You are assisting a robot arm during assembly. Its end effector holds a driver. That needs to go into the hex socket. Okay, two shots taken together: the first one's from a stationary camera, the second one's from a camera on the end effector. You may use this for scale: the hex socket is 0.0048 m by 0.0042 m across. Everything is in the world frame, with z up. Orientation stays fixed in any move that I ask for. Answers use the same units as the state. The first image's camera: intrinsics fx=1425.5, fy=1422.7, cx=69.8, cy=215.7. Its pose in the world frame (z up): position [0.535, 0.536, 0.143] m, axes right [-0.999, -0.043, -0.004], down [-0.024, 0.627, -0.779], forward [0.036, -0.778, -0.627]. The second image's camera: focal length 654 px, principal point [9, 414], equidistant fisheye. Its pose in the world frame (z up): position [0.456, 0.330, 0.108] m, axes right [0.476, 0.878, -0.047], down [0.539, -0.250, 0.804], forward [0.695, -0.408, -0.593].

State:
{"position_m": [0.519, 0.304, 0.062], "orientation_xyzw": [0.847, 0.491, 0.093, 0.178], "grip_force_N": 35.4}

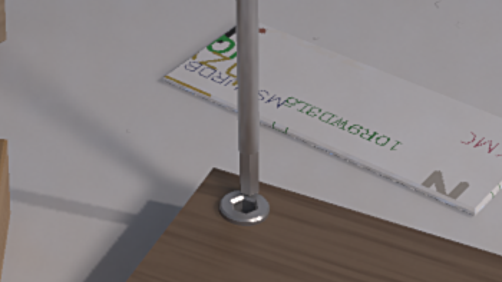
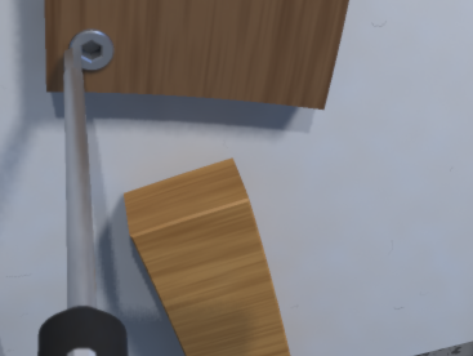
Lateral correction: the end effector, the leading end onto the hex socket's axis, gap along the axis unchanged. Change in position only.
[0.001, 0.004, 0.000]
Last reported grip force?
35.4 N
